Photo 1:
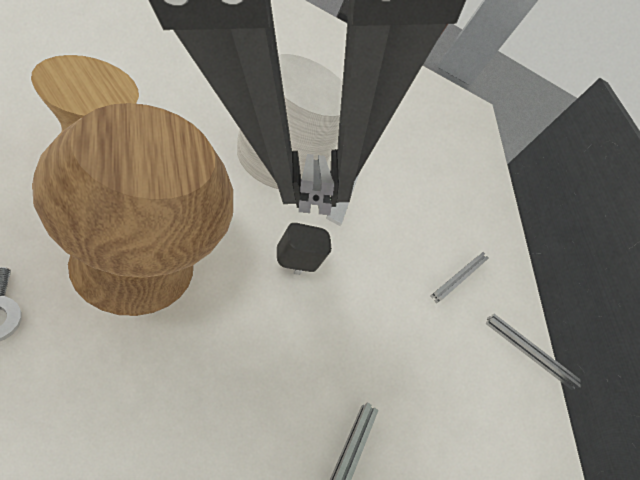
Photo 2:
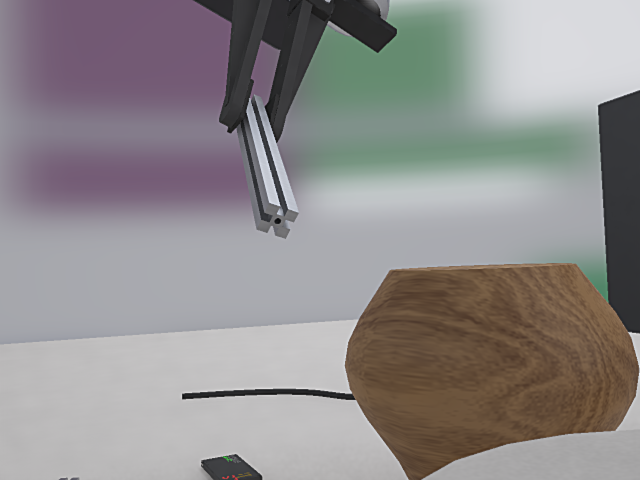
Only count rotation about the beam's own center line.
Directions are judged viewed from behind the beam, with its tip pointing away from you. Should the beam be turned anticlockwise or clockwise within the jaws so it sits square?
anticlockwise
